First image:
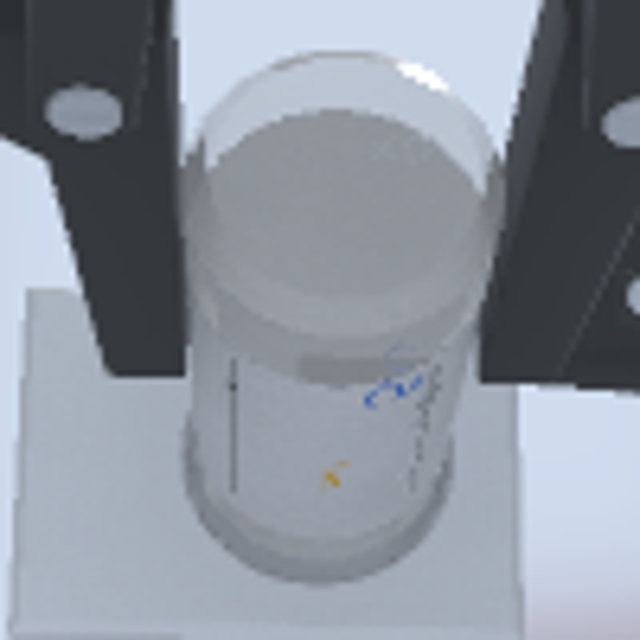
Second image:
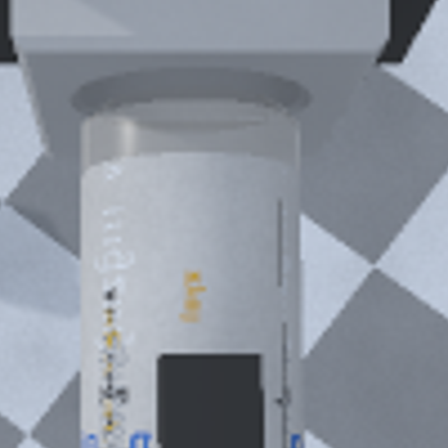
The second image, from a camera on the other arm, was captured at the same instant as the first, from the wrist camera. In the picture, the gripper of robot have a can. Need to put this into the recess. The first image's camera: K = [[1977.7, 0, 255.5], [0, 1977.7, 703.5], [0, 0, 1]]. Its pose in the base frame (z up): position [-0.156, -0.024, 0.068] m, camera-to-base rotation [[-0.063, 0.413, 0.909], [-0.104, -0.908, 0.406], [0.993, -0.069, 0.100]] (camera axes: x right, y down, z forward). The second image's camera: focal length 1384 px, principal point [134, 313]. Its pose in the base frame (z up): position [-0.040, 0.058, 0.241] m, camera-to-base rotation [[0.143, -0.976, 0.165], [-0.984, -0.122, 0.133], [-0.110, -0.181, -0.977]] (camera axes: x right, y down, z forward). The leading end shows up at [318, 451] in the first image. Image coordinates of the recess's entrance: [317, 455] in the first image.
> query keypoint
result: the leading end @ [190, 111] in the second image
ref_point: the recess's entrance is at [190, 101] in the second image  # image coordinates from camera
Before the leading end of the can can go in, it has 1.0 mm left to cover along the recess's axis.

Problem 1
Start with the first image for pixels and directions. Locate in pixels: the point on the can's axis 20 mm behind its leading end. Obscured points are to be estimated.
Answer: [327, 359]
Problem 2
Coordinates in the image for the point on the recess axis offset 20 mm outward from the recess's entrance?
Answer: [326, 364]
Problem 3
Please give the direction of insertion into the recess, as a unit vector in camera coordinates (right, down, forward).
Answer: [-0.01, 0.28, 0.96]
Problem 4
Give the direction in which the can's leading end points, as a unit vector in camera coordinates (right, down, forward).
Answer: [-0.01, 0.28, 0.96]
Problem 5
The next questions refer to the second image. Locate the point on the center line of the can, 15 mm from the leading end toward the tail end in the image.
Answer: [190, 244]
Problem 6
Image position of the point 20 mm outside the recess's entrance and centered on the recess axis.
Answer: [190, 280]
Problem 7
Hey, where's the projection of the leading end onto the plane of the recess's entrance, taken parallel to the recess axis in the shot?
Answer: [190, 101]
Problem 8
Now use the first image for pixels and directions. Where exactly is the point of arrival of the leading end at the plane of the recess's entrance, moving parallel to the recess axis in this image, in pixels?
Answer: [317, 455]
